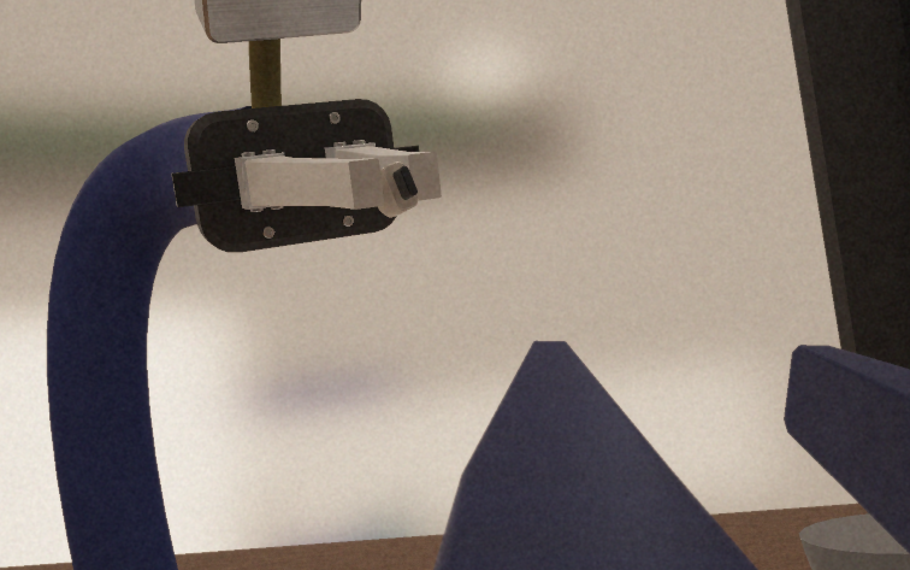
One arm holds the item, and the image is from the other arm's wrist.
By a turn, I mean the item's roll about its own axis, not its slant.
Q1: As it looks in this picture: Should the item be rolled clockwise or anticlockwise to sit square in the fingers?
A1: Clockwise

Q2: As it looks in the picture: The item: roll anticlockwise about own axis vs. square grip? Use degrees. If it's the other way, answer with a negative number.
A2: 13
